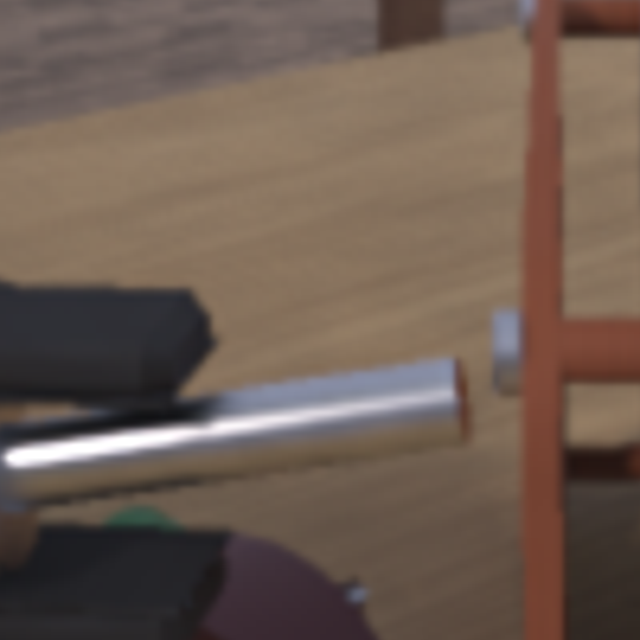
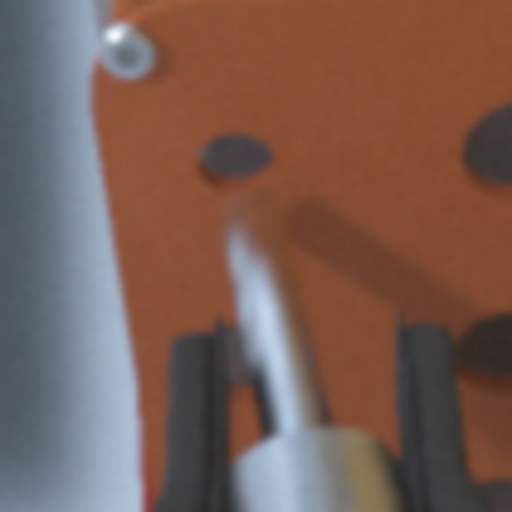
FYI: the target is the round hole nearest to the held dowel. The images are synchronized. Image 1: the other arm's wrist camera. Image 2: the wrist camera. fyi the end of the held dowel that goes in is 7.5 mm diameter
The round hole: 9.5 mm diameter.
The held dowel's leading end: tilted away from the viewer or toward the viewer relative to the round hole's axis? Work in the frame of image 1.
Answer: toward

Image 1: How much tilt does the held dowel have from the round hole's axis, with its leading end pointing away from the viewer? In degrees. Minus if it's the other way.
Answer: -5

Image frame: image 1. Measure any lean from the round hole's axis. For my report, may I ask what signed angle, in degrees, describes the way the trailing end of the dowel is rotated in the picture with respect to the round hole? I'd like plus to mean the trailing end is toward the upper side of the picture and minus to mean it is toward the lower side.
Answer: -7°

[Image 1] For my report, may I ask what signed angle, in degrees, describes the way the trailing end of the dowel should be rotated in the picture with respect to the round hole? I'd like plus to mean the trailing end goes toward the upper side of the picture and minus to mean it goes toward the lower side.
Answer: +7°

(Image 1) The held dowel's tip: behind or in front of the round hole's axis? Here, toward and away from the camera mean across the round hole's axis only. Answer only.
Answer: behind
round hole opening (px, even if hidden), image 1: [527, 395]
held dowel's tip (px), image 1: [462, 401]
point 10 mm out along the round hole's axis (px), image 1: [406, 398]
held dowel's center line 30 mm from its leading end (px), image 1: [113, 452]
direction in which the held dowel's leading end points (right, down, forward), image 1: [0.99, -0.15, -0.01]
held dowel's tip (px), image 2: [250, 211]
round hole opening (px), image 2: [236, 163]
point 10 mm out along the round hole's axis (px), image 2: [235, 219]
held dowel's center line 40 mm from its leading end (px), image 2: [310, 488]
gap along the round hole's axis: 5.5 mm
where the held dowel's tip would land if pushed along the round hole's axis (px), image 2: [250, 181]
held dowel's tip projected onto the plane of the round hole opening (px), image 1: [528, 400]

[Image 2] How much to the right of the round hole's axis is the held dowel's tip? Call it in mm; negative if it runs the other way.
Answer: 1.8
